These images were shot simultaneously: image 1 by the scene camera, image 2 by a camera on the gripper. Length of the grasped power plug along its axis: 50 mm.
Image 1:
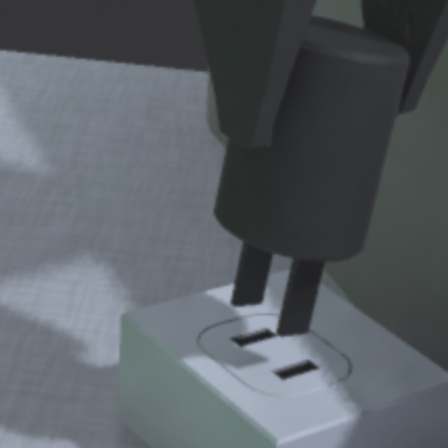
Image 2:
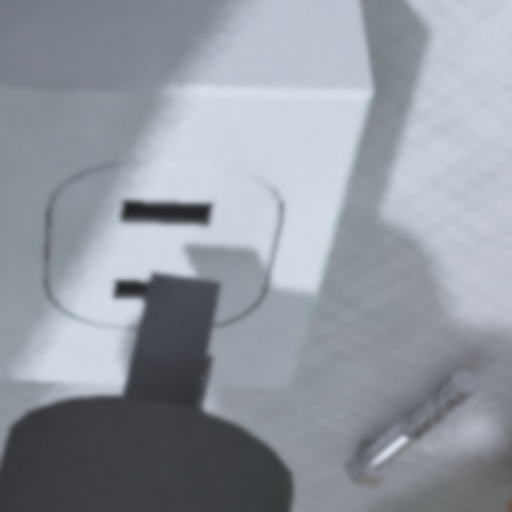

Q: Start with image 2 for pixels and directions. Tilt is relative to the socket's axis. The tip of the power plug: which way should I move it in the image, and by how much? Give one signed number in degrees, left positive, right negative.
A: 11°
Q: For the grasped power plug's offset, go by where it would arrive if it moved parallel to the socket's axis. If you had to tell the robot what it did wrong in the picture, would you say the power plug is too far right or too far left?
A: I'd say it's too far right.
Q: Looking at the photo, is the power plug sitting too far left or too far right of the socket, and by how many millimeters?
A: Too far right, 2.1 mm
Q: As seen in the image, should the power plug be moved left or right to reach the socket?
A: Left
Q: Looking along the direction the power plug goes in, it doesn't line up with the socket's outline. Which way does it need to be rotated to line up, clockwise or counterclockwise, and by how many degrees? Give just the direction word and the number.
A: clockwise 3
